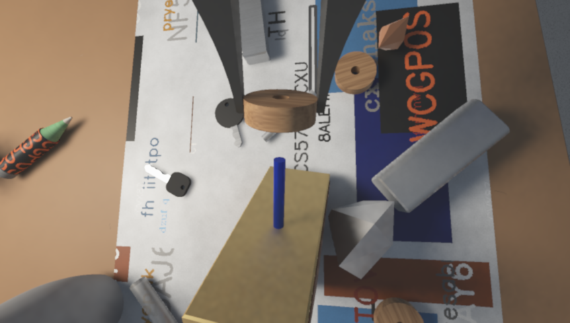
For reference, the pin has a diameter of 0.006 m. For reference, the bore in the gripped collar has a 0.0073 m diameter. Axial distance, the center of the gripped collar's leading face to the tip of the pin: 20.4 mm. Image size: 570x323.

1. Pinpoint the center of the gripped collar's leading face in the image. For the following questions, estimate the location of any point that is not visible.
[280, 120]
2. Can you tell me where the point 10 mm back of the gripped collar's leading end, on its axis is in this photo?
[280, 98]
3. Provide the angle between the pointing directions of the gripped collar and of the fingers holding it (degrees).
5
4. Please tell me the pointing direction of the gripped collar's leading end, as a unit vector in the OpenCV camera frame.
[-0.02, 0.89, 0.46]
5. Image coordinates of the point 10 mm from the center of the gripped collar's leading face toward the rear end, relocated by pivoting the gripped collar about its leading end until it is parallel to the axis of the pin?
[280, 98]
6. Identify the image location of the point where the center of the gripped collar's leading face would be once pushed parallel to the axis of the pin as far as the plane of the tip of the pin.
[279, 160]
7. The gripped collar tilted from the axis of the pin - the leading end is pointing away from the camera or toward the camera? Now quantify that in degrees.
0°
